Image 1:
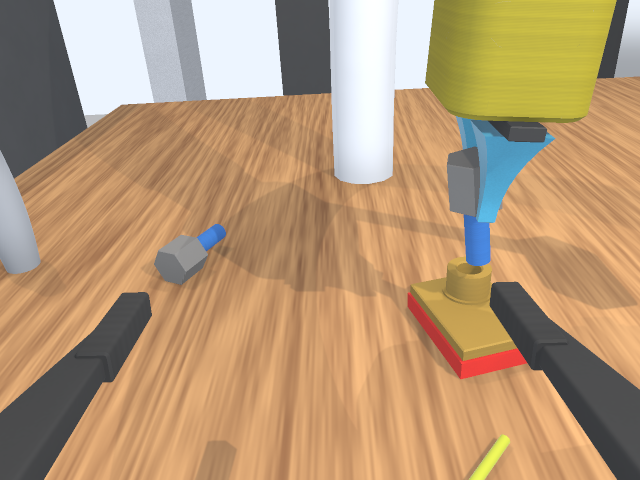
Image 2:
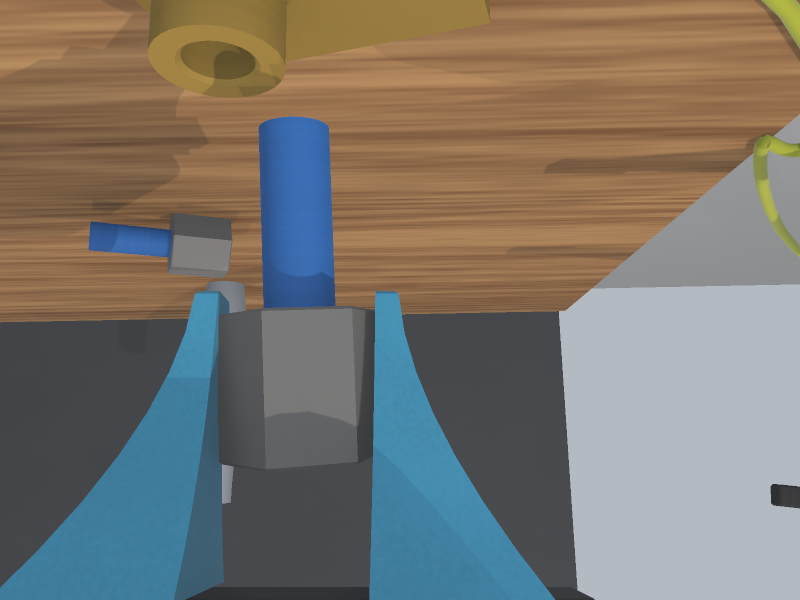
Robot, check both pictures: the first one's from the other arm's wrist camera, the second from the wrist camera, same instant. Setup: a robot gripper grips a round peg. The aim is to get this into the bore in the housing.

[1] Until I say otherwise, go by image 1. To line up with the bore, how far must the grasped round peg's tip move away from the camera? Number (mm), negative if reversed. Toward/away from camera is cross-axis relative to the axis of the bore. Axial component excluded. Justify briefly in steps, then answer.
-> Image 1: tip at [478, 259], bore at [469, 267]
Image 2: tip at [294, 129], bore at [218, 64]
Let g be the gap along the axis, d the offset away from image 1's camera, and s the offset to the right in image 1
s ≈ 4.3 mm
In image 1 it looks 4.6 mm out along the axis: 0.86 g + 0.51 d = 4.6
In image 2 it looks 13.8 mm across the axis (right is positive): -1.0 d - 0.01 s = 13.8
Solving: g = 13.6 mm, d = -13.8 mm
=> 13.8
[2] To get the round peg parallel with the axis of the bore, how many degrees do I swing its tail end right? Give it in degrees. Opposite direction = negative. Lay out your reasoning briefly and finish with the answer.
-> Tip at [478, 259]
50 mm back along its center line: [474, 174]
If it were straight, that would be at [486, 172]
The difference has a component of 11.6 px left
At about 2.1 px/mm, that's 11.6 / 2.1 = 5.5 mm
Its tail end leans asin(5.5 / 50) = 6° that way, so its tip points right
=> 6
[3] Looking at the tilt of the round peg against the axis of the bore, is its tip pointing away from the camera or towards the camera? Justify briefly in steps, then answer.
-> If it were straight, the round peg would be seen about 60° from end-on
It's seen about 57° from end-on
Its tail end leans 60 - 57 = 3° towards the camera, so its tip points away from the camera
=> Away
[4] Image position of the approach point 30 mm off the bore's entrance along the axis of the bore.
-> [473, 220]
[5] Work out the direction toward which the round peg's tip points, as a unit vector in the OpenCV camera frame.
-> [0.18, 0.86, 0.48]
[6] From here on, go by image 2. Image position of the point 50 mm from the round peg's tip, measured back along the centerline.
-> [302, 404]
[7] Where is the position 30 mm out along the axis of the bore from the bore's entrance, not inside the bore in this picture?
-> [212, 216]
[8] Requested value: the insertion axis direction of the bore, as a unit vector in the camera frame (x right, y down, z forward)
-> [-0.02, -0.98, 0.21]
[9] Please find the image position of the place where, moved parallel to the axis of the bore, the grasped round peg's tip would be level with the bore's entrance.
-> [295, 61]
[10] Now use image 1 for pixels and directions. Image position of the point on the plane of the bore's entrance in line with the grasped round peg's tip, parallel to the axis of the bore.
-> [476, 280]
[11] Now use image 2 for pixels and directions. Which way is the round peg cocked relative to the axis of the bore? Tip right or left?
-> Left
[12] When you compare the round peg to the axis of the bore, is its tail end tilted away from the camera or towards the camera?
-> Away
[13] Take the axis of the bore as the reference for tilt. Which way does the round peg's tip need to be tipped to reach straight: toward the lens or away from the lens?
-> Away from the lens, by 7°.
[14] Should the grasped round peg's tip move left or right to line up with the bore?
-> Left
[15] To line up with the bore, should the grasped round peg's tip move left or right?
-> Left
